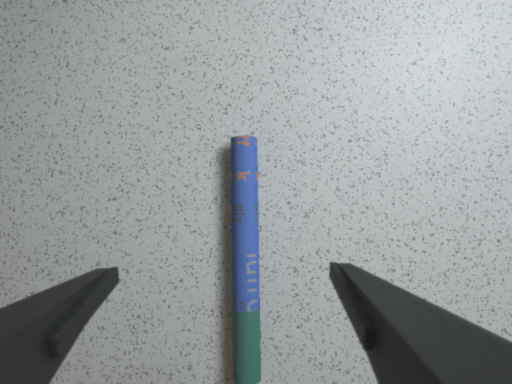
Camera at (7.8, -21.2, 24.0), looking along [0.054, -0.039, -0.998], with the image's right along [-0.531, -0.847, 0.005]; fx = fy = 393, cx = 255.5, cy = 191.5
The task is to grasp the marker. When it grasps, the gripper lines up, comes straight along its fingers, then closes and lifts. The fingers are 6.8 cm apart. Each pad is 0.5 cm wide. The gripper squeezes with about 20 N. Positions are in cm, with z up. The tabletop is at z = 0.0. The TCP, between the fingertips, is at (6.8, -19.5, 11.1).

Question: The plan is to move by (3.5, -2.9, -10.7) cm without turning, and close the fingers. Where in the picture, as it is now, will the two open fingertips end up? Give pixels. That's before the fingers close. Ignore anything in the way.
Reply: (192, 173) and (304, 171)

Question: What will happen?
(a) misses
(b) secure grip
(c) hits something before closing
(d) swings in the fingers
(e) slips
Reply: b

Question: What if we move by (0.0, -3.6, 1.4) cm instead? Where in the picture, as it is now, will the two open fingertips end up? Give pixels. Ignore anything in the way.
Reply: (209, 214) and (441, 209)

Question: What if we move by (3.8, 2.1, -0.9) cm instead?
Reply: (20, 211) and (215, 207)

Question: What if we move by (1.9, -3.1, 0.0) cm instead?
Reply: (170, 175) and (376, 171)

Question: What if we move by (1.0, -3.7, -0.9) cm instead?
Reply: (203, 189) and (397, 185)

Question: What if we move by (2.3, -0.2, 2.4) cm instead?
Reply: (51, 207) and (305, 202)

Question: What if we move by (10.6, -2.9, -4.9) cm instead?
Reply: (91, 30) and (237, 27)

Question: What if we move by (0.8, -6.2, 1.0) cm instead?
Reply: (270, 146) and (490, 141)
